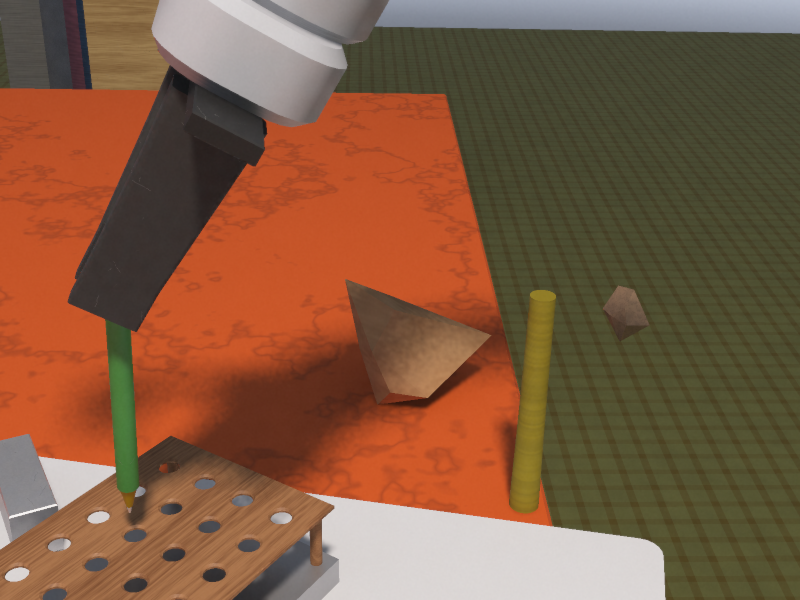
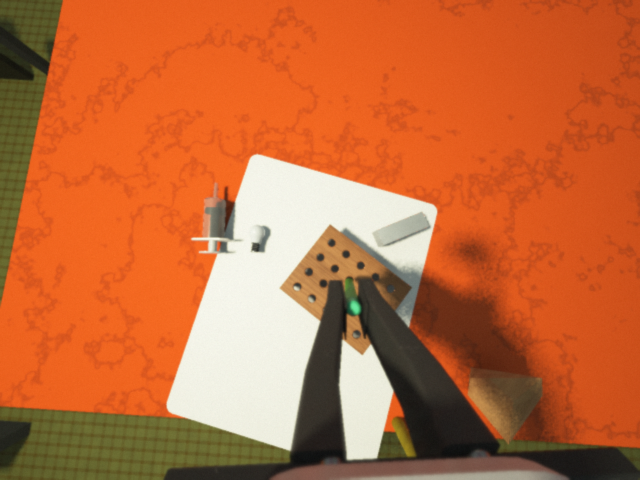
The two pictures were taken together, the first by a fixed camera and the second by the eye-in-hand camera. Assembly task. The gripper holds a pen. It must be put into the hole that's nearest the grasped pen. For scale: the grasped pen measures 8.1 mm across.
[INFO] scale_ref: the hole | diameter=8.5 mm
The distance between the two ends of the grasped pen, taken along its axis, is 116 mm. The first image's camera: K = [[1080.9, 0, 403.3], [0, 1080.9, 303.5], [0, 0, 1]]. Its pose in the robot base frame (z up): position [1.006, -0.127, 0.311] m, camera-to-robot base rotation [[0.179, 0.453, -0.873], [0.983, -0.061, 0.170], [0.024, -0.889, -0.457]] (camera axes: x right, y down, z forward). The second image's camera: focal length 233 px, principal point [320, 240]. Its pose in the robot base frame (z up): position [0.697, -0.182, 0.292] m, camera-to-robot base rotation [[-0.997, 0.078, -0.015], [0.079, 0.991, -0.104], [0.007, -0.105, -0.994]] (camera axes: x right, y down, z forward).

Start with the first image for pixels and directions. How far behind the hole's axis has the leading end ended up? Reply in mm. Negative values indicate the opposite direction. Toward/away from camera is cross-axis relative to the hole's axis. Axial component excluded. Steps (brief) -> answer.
Leading end at [129, 512], hole at [135, 533]
Gap along the axis ≈ 12.3 mm
Pushed straight in, it lands at [132, 538]
Its miss has a component of 4.4 px toward the viewer
Scale that way ≈ 1.65 px/mm
Offset = 4.4 / 1.65 = 2.7 mm
Final answer: -2.7

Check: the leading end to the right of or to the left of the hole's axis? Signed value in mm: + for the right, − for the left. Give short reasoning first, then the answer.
Leading end at [129, 512], hole at [135, 533]
Gap along the axis ≈ 12.3 mm
Pushed straight in, it lands at [132, 538]
Its miss has a component of 2.9 px to the left
Scale that way ≈ 2.71 px/mm
Offset = 2.9 / 2.71 = 1.1 mm
Final answer: -1.1

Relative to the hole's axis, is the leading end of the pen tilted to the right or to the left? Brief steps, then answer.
Leading end at [129, 512]
50 mm back along its center line: [123, 408]
If it were straight, that would be at [116, 399]
The difference has a component of 5.4 px to the right
At about 2.93 px/mm, that's 5.4 / 2.93 = 1.8 mm
Its tail end leans asin(1.8 / 50) = 2° that way, so its leading end points to the left
Final answer: Left

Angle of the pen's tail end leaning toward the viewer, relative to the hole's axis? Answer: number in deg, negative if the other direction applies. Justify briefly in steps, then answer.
If it were straight, the pen would be seen about 53° from end-on
It's seen about 46° from end-on
Its tail end leans 53 - 46 = 7° toward the viewer, so its leading end points away from the viewer
Final answer: +7
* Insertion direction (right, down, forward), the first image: [-0.02, 0.89, 0.46]
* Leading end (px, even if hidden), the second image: [348, 280]
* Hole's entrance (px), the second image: [349, 280]
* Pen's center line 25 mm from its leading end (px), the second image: [349, 284]
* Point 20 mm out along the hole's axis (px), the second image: [352, 281]
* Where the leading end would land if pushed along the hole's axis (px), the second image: [347, 279]
